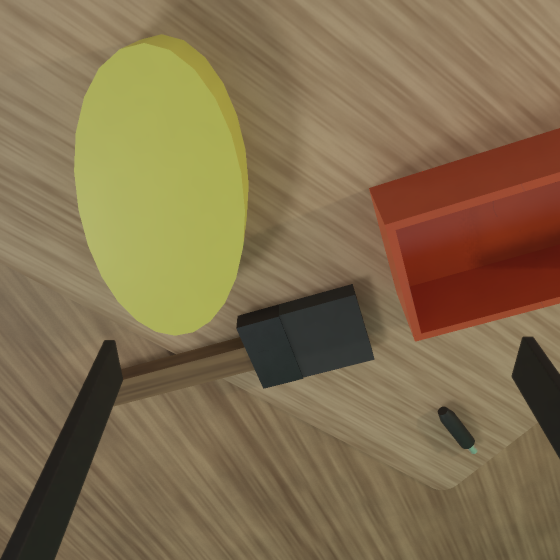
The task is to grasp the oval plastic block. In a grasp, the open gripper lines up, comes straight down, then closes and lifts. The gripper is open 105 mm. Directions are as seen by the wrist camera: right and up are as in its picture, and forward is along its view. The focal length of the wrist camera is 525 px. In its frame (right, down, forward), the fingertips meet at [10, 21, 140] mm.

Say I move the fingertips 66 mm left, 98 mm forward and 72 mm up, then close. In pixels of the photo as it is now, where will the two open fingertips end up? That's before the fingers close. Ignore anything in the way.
[41, 167] and [273, 166]

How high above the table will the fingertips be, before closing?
30 mm

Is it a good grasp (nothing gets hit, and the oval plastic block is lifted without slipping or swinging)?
Yes
